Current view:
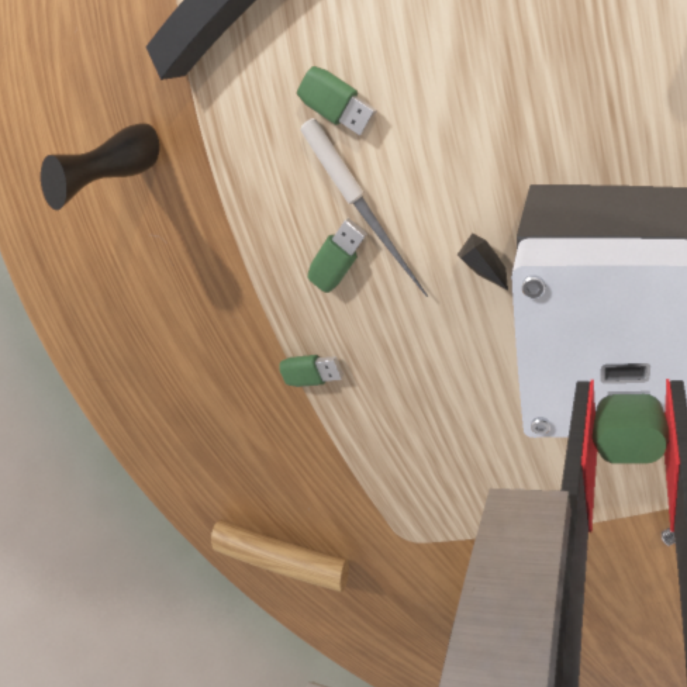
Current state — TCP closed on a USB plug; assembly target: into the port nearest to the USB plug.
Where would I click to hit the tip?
(628, 398)

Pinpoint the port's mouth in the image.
(625, 373)

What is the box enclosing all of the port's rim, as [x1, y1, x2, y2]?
[604, 366, 647, 380]

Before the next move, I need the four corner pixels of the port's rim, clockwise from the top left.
(604, 367), (647, 366), (645, 379), (604, 380)

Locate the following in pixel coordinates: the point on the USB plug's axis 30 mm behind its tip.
(631, 436)

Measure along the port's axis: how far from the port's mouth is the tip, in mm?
8 mm

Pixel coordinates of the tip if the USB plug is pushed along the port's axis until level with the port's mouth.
(625, 382)

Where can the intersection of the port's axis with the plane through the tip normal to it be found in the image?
(628, 389)

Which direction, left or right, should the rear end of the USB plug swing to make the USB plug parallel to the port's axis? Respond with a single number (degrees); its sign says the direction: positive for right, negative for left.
2.2

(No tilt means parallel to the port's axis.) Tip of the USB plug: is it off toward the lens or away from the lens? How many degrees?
Away from the lens, 22.9°

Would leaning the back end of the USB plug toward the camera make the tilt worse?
Yes

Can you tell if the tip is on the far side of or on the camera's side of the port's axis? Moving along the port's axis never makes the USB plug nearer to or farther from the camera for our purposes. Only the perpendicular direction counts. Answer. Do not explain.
far side

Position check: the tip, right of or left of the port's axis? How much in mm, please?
left, 1 mm

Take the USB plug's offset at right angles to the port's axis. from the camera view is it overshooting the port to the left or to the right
to the left

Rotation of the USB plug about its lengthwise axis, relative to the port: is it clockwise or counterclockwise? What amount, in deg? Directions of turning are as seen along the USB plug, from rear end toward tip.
counterclockwise, 2.1°

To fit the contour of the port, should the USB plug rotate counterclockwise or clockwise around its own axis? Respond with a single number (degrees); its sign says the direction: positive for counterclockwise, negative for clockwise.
-2.1
